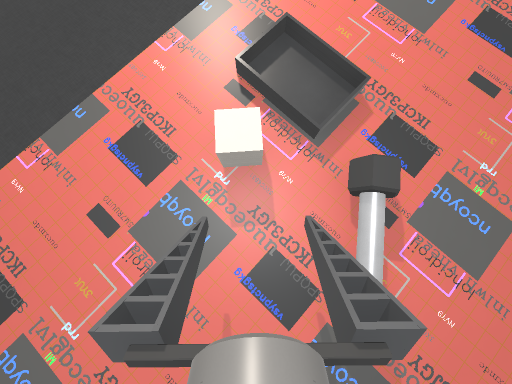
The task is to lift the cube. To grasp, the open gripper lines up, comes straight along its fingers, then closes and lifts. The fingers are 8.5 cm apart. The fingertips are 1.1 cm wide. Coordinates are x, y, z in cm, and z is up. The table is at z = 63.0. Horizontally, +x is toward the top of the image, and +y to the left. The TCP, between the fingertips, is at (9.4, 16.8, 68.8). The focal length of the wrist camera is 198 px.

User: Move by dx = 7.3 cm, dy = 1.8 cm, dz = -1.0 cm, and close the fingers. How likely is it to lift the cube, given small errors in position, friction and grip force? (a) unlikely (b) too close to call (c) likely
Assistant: b

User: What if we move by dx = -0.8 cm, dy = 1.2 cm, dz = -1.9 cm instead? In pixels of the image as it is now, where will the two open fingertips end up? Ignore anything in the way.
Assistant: (200, 230) and (288, 229)
